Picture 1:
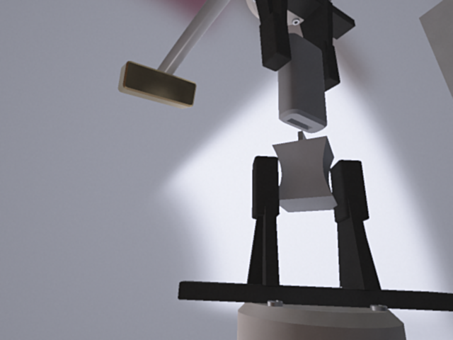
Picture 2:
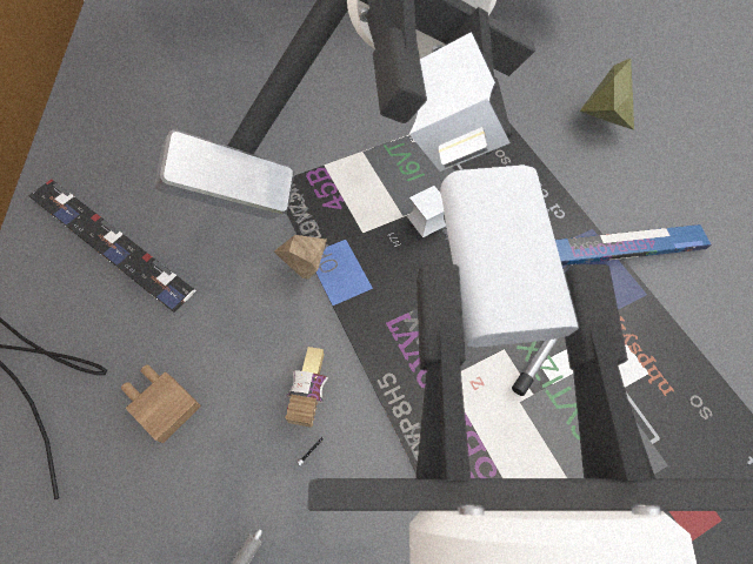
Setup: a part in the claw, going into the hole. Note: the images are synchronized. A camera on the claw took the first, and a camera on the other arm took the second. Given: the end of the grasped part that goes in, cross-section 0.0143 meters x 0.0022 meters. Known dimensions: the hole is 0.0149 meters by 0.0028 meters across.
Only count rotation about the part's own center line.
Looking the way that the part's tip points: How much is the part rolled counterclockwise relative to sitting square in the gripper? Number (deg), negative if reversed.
+28
